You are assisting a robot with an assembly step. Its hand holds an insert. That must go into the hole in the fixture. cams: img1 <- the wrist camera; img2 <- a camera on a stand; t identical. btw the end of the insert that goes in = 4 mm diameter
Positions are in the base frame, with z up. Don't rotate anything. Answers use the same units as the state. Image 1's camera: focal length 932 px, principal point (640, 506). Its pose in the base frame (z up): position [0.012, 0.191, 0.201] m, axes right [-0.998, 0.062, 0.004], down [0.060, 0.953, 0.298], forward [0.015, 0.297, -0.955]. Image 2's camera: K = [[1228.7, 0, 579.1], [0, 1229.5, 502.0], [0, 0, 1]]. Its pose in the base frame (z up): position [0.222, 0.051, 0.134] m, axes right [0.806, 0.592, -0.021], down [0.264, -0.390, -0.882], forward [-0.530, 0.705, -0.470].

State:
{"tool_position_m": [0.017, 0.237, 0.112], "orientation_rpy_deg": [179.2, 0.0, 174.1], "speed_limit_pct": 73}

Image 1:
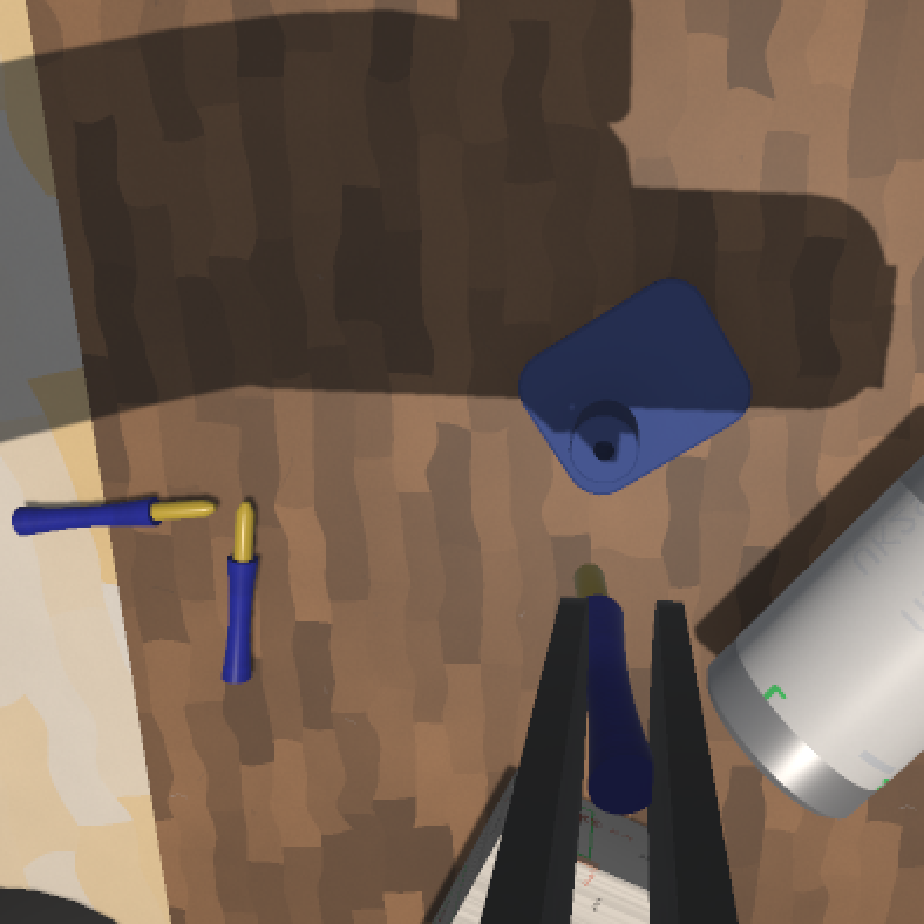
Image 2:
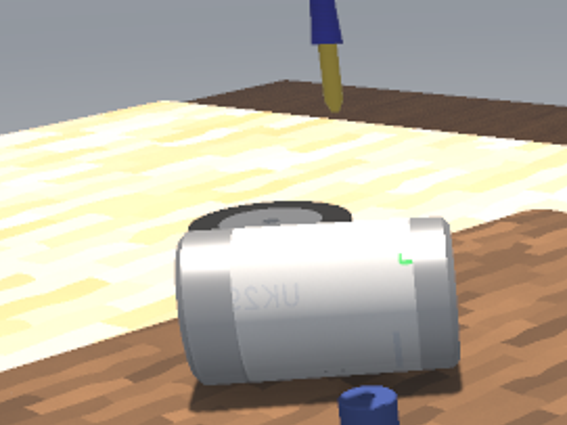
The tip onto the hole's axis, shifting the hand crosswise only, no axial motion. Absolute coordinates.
[0.017, 0.237, 0.112]
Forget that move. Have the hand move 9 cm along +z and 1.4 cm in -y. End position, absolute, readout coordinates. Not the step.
[0.017, 0.223, 0.202]
